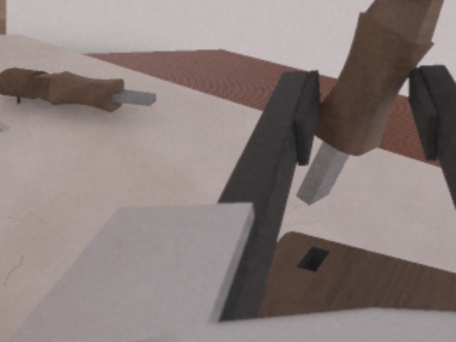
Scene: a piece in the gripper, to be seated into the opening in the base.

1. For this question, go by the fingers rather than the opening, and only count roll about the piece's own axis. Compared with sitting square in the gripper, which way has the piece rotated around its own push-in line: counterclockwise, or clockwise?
It has rotated clockwise, by 24 degrees.
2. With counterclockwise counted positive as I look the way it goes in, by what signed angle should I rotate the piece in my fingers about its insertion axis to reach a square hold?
24°
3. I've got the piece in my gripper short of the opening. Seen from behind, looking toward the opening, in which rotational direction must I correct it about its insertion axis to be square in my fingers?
Counter-clockwise
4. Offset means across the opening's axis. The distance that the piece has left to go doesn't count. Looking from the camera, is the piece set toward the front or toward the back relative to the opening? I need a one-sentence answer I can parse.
It is set toward the back.
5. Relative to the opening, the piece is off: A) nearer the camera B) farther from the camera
B
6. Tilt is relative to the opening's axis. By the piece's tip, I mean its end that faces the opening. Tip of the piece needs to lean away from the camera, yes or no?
No
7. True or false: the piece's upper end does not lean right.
false
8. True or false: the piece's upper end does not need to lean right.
true
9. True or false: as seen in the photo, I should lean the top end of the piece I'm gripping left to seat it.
True
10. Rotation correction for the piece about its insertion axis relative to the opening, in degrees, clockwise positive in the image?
-9
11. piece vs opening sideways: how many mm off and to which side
3 mm, left
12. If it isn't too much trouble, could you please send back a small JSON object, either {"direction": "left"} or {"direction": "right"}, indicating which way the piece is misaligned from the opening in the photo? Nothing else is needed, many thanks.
{"direction": "left"}
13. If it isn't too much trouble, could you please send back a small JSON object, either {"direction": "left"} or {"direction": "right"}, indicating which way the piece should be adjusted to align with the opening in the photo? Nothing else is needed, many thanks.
{"direction": "right"}
